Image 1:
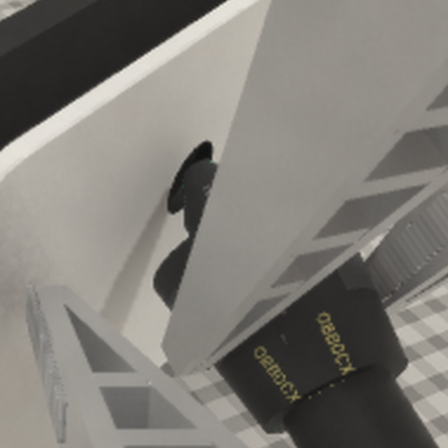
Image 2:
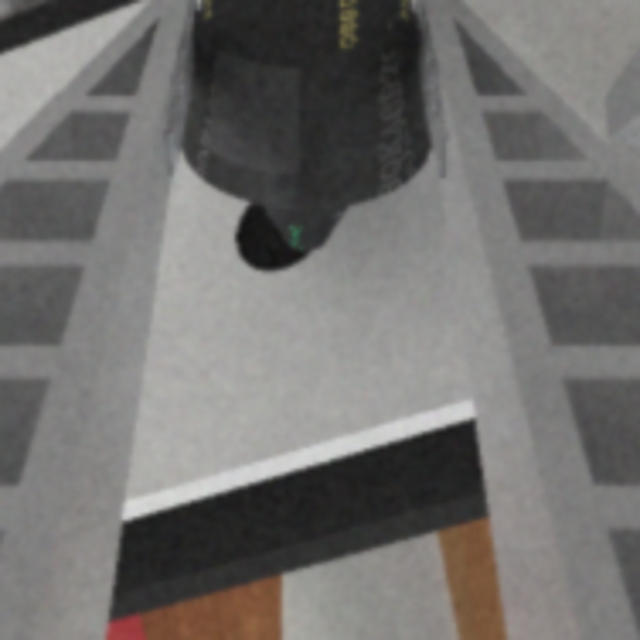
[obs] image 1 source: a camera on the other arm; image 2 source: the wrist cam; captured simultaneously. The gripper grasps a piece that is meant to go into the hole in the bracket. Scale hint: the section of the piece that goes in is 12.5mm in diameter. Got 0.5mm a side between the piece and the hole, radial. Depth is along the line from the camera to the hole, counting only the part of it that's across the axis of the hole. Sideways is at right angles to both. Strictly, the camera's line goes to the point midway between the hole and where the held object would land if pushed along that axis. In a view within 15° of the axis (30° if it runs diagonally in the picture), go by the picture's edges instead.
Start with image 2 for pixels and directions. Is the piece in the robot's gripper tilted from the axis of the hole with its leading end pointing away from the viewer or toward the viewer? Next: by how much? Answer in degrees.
6° toward
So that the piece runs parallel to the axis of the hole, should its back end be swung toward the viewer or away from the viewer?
Toward
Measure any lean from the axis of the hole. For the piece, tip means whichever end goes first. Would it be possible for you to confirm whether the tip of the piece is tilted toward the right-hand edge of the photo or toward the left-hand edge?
It is tilted toward the left-hand edge.
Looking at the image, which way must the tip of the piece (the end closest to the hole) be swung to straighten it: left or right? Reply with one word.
right
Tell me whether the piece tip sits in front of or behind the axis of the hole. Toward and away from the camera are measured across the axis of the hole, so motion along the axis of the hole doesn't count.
In front
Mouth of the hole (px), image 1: [190, 177]
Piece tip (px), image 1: [197, 169]
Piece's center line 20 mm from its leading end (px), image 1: [262, 275]
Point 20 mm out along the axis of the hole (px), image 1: [303, 235]
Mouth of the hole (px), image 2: [282, 223]
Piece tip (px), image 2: [306, 238]
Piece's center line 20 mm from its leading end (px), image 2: [306, 93]
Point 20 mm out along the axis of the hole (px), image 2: [212, 130]
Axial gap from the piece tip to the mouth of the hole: 2.6 mm
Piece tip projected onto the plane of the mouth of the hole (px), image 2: [314, 249]
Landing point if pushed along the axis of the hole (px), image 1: [183, 162]
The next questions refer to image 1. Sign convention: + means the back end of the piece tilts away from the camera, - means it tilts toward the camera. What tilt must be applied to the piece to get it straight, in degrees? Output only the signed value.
+9
